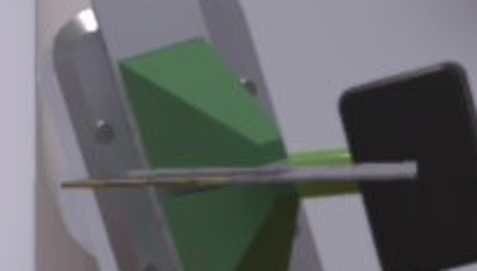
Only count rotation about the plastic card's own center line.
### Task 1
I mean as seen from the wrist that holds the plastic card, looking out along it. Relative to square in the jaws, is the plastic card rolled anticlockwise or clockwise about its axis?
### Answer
Anticlockwise

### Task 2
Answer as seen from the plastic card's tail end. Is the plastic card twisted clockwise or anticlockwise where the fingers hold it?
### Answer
Anticlockwise
